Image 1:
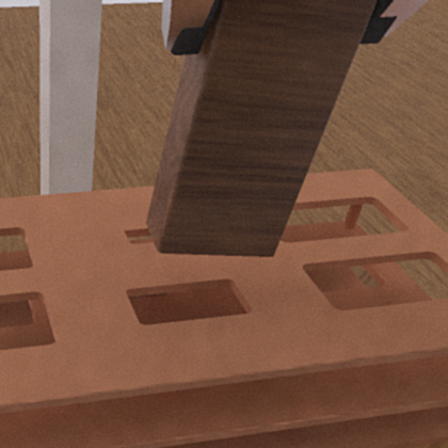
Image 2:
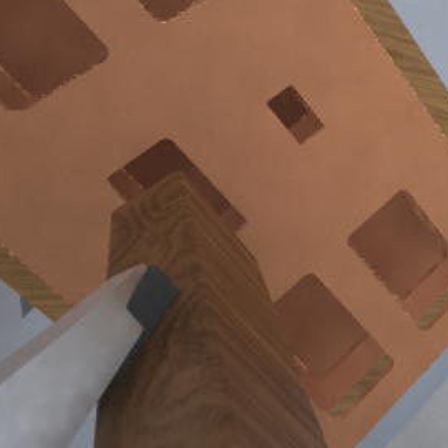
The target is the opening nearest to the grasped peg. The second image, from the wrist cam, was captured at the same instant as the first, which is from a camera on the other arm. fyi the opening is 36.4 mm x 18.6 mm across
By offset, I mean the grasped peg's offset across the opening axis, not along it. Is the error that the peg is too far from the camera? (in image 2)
Yes
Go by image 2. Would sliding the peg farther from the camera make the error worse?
Yes
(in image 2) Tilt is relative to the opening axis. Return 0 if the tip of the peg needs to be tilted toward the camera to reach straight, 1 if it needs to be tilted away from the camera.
1
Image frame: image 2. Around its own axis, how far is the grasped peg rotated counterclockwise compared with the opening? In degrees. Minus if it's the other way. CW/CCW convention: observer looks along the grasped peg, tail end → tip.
-4
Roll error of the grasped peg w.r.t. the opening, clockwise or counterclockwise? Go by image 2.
Clockwise
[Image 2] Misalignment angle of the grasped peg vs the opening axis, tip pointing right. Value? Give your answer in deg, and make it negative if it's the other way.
-2
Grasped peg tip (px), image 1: (209, 238)
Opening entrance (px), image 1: (188, 300)
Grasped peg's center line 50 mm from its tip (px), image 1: (266, 56)
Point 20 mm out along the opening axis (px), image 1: (198, 245)
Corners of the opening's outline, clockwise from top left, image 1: (124, 289), (231, 278), (254, 312), (140, 325)
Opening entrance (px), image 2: (180, 203)
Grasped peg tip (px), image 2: (189, 239)
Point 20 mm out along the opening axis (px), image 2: (182, 228)
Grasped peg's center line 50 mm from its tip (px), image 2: (212, 365)
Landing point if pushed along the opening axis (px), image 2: (186, 210)
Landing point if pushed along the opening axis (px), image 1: (196, 300)
